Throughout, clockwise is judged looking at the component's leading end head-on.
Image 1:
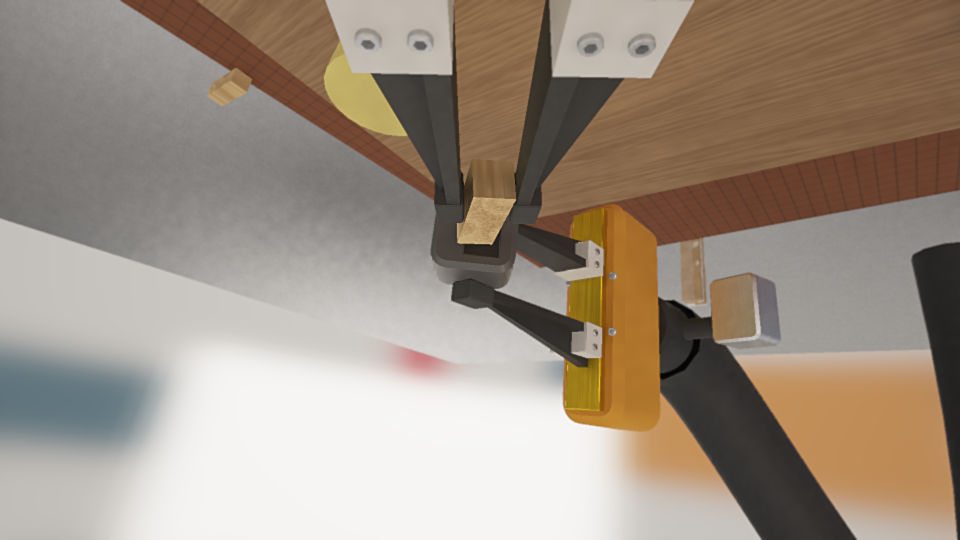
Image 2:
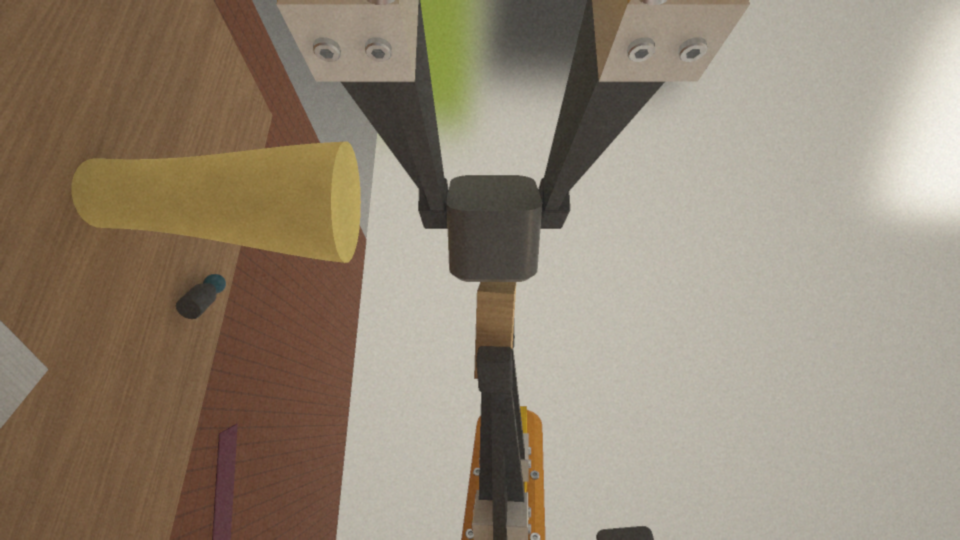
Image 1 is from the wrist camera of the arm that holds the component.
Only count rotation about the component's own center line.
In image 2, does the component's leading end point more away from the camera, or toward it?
Toward

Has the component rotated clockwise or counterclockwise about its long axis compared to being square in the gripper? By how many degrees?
Clockwise, 2.7°

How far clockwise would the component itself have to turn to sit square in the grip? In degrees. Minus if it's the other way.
-2.7
